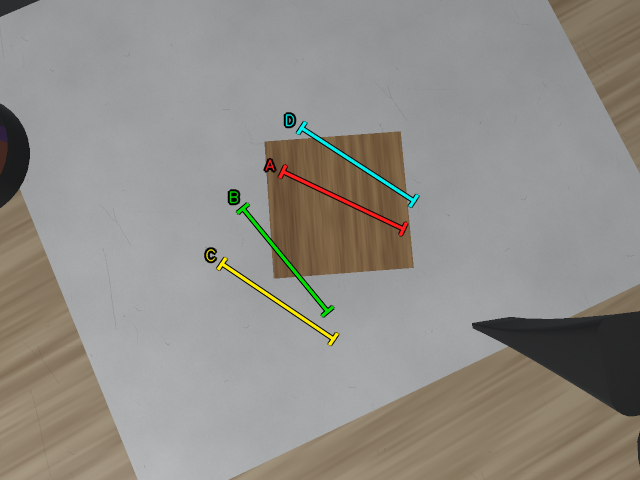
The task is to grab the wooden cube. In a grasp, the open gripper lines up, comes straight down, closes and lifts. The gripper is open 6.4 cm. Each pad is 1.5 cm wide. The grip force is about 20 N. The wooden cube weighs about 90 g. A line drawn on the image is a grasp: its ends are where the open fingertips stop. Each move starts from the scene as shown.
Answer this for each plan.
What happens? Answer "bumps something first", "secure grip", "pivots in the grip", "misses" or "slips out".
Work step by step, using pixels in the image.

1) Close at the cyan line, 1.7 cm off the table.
Open fingertips: (301, 127) and (413, 200)
Way in: clear.
The fingers overlap it by 3.6 cm from their tips.
They meet a corner or a slope.
That's too steep for friction to hold.
Answer: slips out

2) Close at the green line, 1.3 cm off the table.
Open fingertips: (242, 208) and (327, 311)
Way in: clear.
The fingers overlap it by 4.0 cm from their tips.
They meet a corner or a slope.
That's too steep for friction to hold.
Answer: slips out
